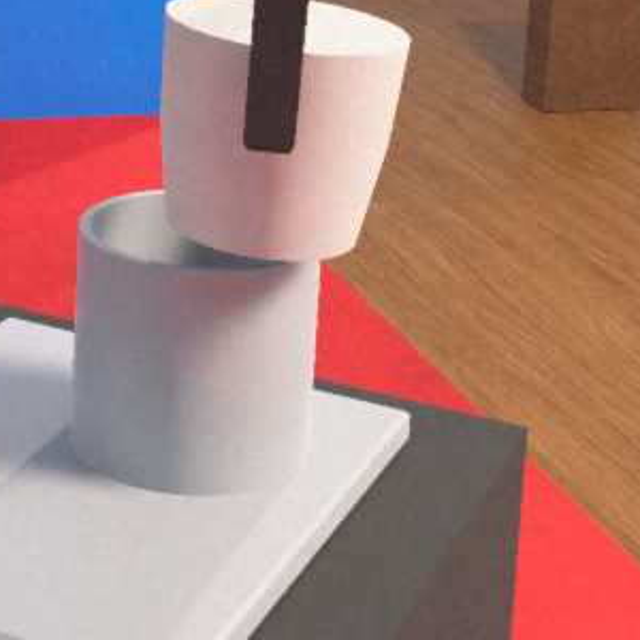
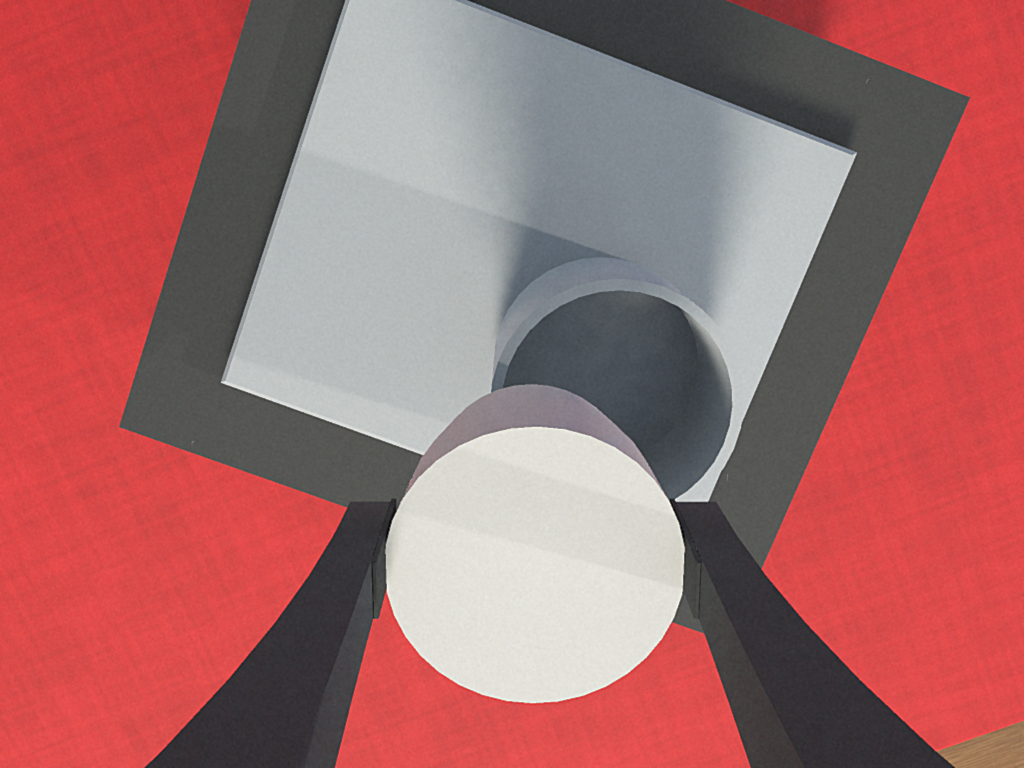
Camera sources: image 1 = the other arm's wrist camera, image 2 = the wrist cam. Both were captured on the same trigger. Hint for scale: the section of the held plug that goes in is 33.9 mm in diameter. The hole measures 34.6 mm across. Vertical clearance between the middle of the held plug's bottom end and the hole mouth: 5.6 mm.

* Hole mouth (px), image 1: [200, 227]
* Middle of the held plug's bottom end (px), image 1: [260, 225]
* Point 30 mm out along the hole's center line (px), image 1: [210, 40]
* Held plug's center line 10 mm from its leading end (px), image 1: [269, 160]
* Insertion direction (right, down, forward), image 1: [-0.05, 0.99, 0.13]
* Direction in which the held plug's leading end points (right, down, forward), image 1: [-0.12, 0.98, 0.14]
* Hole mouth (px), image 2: [616, 405]
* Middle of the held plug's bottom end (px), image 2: [530, 478]
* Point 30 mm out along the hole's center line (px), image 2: [639, 459]
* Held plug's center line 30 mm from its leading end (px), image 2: [534, 566]
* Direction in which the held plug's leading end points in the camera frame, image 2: [0.00, -0.27, 0.96]
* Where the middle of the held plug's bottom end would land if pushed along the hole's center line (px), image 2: [530, 467]
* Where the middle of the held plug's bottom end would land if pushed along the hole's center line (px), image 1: [258, 260]

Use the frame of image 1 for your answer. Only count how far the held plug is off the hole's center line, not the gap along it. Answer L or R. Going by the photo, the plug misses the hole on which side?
R

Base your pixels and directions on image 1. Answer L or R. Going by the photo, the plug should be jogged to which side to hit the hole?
L

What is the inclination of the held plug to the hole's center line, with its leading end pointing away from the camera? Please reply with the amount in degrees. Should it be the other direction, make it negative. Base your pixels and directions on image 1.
0

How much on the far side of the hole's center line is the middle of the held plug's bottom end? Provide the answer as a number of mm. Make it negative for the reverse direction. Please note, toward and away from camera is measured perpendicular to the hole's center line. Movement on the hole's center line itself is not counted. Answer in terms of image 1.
-13.3

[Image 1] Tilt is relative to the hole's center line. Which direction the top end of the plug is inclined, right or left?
It is inclined to the right.

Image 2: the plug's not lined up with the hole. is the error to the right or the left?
to the left

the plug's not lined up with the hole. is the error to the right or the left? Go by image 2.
to the left
